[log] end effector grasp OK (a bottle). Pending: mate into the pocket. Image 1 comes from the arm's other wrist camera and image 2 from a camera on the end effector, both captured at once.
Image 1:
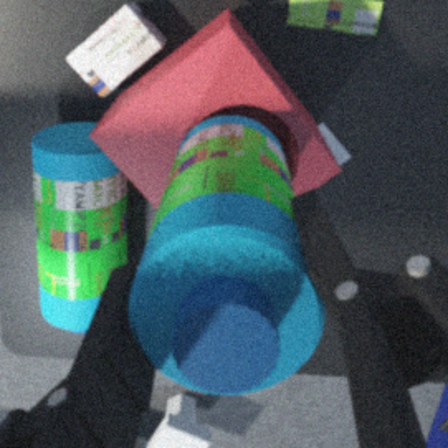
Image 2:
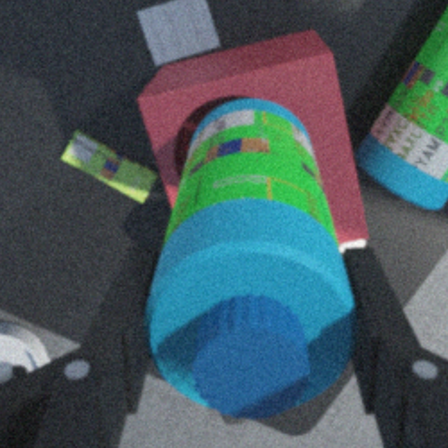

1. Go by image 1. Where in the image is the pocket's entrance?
(241, 159)
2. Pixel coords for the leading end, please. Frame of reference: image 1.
(230, 167)
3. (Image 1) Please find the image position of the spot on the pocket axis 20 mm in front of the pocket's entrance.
(243, 175)
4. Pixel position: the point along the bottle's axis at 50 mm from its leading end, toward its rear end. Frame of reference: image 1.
(229, 211)
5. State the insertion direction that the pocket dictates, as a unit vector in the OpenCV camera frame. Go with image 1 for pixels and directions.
[0.00, -0.32, 0.95]
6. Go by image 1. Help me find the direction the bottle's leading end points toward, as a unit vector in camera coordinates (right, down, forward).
[0.02, -0.28, 0.96]
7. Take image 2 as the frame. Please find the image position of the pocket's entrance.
(236, 156)
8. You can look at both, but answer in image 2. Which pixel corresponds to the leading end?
(251, 155)
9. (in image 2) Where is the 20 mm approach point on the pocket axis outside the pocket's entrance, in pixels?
(234, 172)
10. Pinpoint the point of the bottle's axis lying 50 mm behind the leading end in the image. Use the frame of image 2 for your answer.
(251, 208)
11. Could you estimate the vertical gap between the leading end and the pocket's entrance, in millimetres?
1.3 mm
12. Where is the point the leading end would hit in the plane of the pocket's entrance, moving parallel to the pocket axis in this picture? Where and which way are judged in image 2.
(251, 154)
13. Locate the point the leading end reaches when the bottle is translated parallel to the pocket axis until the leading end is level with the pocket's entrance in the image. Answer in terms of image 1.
(230, 166)
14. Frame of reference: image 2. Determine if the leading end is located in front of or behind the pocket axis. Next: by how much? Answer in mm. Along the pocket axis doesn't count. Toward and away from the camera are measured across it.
in front, 1.2 mm
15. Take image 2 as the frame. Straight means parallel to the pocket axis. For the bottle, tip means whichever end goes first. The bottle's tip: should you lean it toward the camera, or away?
away
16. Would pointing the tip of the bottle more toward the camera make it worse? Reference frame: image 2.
Yes
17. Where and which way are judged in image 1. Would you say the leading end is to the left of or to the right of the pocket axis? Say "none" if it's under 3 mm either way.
left
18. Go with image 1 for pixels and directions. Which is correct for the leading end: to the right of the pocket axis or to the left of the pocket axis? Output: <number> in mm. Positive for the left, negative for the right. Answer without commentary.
6.0
